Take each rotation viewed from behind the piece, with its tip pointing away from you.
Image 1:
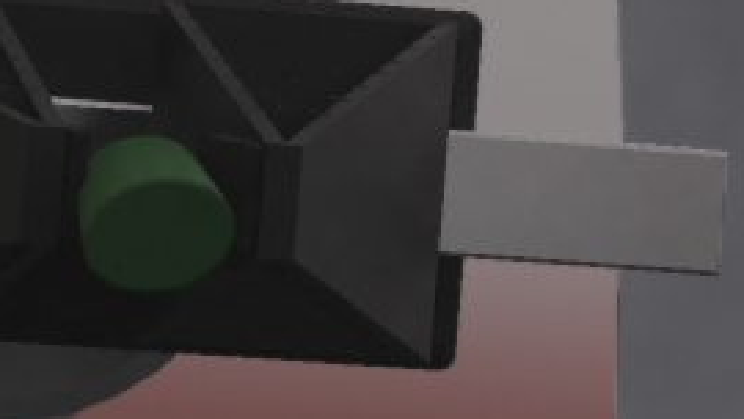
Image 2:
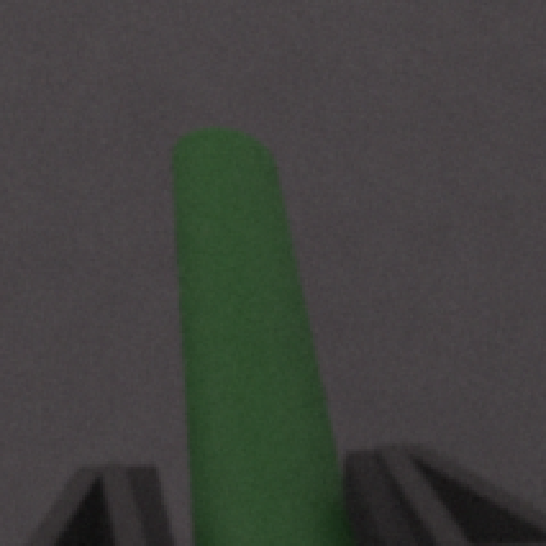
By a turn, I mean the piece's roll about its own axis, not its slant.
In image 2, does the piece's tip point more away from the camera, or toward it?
away
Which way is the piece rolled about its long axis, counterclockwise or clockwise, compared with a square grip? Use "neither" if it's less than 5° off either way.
clockwise
